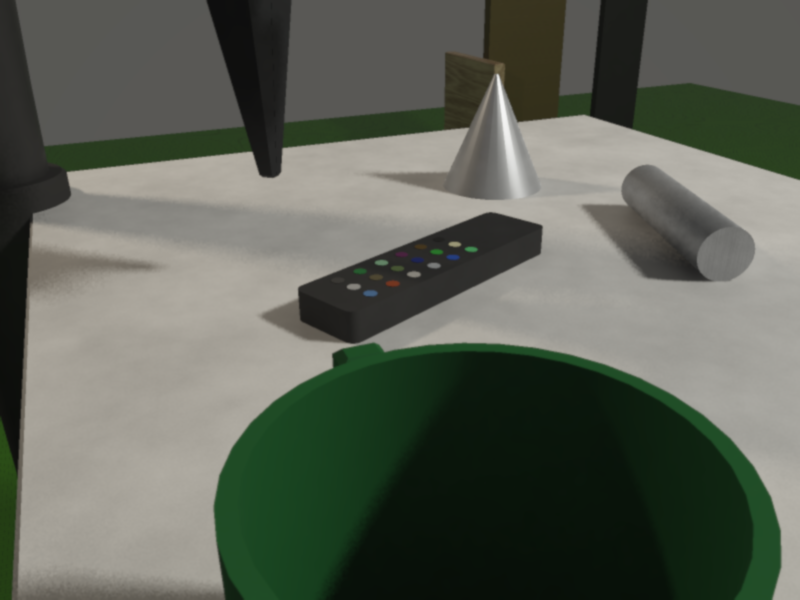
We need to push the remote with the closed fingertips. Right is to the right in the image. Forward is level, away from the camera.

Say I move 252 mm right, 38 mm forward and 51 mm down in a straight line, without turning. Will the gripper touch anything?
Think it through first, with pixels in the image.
Path of the gripper's tip: (270, 176) to (694, 234)
Height above the table: 60 mm to 10 mm
After 234 mm, a finger hits the solid steel rod at (665, 221).
Answer: Yes
